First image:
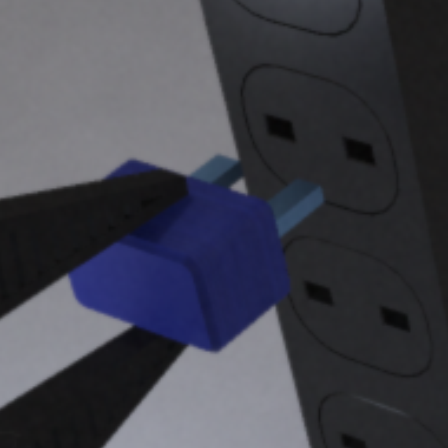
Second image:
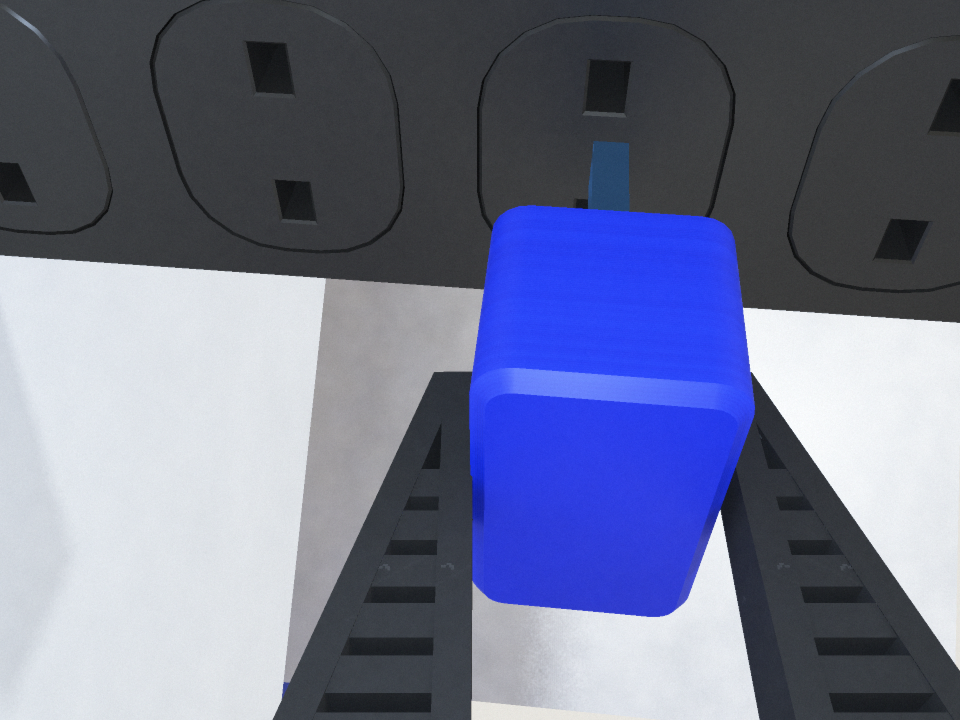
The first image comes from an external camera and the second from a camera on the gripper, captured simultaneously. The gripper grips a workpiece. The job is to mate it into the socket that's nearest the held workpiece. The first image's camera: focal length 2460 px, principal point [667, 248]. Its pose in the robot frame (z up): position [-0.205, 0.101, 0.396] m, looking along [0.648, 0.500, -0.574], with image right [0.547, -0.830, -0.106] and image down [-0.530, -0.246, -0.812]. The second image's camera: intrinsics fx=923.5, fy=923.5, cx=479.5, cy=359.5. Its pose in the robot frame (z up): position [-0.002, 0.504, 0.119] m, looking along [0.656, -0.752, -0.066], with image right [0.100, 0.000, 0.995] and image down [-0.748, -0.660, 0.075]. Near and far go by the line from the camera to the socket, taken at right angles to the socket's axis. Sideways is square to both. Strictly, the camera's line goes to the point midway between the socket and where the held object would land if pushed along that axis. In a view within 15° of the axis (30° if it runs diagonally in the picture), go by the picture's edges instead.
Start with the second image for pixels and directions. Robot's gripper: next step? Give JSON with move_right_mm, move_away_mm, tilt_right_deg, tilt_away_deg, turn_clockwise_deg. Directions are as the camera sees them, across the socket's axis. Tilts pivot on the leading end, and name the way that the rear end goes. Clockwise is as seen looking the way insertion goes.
{"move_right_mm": -0.2, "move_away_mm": -0.1, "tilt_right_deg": 0, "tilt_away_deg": 0, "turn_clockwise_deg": 0}

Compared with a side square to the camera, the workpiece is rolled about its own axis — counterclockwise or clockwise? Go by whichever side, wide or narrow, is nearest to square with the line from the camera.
Clockwise
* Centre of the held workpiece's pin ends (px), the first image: [271, 176]
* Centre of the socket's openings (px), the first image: [318, 140]
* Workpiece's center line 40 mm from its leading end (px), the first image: [139, 280]
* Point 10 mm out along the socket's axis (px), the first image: [288, 164]
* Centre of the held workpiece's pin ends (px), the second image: [599, 233]
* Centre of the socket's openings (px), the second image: [599, 159]
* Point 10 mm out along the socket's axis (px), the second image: [598, 206]
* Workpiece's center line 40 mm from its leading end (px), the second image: [592, 503]
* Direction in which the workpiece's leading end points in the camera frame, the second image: [0.10, -0.75, 0.66]
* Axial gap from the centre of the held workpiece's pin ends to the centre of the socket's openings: 15.2 mm
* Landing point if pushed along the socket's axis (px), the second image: [600, 160]
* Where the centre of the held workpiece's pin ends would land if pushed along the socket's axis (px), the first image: [318, 139]
